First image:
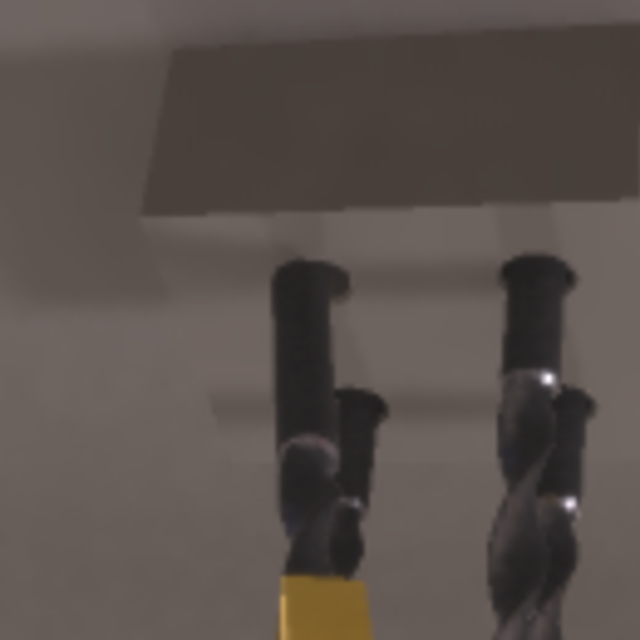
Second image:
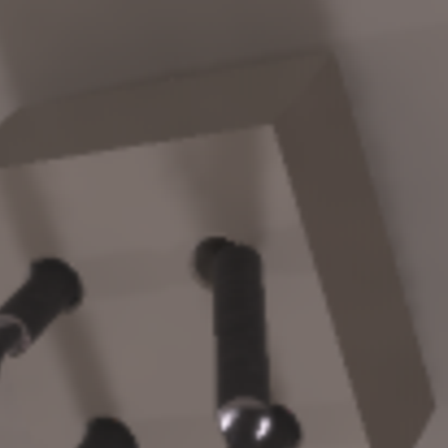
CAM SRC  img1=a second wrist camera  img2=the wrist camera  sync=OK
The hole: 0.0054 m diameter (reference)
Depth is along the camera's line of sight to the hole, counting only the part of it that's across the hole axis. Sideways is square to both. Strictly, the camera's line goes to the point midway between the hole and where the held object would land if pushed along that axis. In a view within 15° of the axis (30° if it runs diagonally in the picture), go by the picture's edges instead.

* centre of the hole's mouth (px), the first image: [316, 284]
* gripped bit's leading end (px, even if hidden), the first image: [299, 280]
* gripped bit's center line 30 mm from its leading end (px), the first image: [310, 515]
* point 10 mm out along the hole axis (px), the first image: [303, 385]
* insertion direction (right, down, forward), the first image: [0.15, -0.80, 0.58]
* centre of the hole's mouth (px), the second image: [218, 264]
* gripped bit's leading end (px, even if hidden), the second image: [237, 262]
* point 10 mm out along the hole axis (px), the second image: [179, 313]
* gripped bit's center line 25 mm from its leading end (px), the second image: [244, 429]
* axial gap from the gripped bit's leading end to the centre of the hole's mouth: 1.7 mm
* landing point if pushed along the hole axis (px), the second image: [244, 254]
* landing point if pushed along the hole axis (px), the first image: [301, 263]
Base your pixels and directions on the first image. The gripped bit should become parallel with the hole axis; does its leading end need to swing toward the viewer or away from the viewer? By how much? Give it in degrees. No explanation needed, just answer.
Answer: toward, 21°
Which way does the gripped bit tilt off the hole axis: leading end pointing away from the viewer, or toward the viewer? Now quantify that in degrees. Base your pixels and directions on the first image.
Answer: away, 21°
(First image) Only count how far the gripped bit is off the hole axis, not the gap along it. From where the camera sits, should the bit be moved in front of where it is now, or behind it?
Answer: behind
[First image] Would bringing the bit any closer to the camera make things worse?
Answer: Yes
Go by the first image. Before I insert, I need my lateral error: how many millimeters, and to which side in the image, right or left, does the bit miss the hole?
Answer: 1.4 mm, left
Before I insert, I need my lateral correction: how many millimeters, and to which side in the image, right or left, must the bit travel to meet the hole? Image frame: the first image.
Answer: 1.4 mm, right
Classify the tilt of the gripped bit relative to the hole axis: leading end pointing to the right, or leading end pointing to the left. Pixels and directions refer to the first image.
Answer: left
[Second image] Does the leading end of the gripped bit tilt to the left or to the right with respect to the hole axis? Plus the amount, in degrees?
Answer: left, 20°
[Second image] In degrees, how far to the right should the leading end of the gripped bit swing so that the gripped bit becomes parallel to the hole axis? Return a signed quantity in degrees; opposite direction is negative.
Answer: 20
